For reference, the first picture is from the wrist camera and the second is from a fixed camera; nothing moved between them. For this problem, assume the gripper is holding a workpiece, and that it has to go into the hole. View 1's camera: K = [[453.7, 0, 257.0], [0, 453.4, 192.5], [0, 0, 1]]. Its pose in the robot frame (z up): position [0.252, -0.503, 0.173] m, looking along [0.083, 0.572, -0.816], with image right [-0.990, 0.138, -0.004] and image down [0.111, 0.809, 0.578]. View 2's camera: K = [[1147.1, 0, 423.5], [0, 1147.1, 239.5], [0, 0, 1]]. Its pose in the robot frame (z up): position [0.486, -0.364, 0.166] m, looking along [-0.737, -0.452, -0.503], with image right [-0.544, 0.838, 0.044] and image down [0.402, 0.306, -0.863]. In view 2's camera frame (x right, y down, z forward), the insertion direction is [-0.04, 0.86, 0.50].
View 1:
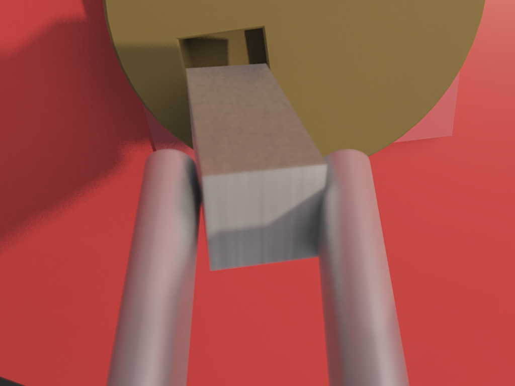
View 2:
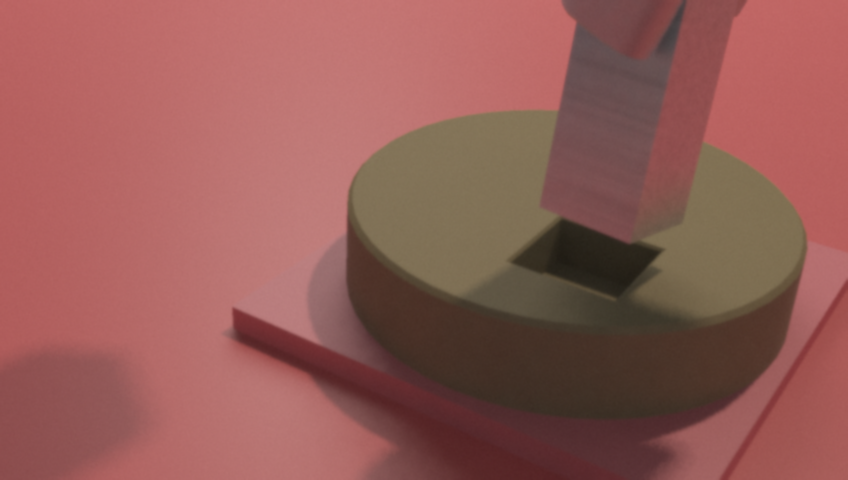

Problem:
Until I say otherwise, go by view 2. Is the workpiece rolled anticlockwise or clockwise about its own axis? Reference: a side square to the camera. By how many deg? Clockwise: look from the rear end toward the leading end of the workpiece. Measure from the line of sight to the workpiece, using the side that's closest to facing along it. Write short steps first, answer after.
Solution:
Across its leading end, its midline runs from (567, 198) to (657, 233)
Square to the camera, that would run from (559, 204) to (663, 226)
So it's rolled about 27° clockwise
Final answer: clockwise, 27°
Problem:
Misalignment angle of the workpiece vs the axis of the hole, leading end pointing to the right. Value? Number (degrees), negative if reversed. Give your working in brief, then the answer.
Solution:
Leading end at (611, 215)
30 mm back along its center line: (640, 86)
If it were straight, that would be at (629, 91)
The difference has a component of 10.6 px to the right
At about 4.73 px/mm, that's 10.6 / 4.73 = 2.2 mm
Its rear end leans asin(2.2 / 30) = 4° that way, so its leading end points to the left
Final answer: -4
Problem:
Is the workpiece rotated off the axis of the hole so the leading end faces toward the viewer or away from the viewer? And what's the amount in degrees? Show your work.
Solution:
If it were straight, the workpiece would be seen about 62° from end-on
It's seen about 72° from end-on
Its rear end leans 72 - 62 = 10° away from the viewer, so its leading end points toward the viewer
Final answer: toward, 10°
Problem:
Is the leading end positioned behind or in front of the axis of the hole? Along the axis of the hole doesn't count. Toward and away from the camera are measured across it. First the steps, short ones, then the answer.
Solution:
View 2: leading end at (611, 215), hole at (587, 255)
View 1: leading end at (227, 103), hole at (227, 75)
Let g be the gap along the axis, d the offset away from view 2's camera, and s the offset to the right in view 2
s ≈ 4.2 mm
In view 2 it looks 9.6 mm out along the axis: 0.86 g + 0.5 d = 9.6
In view 1 it looks 8.3 mm out along the axis: 0.36 g - 0.6 d + 0.71 s = 8.3
Solving: g = 12.1 mm, d = -1.6 mm
Final answer: in front
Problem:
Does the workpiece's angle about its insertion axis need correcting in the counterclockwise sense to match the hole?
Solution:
Yes.
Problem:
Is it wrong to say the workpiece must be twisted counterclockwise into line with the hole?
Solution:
No
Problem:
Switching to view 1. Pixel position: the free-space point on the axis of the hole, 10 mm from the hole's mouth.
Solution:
(225, 87)
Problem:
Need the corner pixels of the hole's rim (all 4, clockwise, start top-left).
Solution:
(178, 40), (262, 28), (272, 107), (196, 117)
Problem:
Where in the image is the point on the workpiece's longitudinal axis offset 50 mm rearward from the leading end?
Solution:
(256, 193)
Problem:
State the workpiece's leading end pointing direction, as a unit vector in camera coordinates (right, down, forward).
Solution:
[-0.18, -0.55, 0.81]
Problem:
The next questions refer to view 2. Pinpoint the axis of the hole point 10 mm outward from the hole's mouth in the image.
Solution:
(592, 217)
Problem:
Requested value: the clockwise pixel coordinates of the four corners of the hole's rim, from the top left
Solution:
(509, 260), (562, 216), (662, 249), (615, 299)
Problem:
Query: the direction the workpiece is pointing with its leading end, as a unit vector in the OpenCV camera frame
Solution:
[-0.15, 0.92, 0.36]
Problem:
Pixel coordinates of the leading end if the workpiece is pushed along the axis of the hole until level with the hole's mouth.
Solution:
(604, 261)
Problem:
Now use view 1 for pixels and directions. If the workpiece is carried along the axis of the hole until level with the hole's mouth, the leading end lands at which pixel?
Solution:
(230, 88)
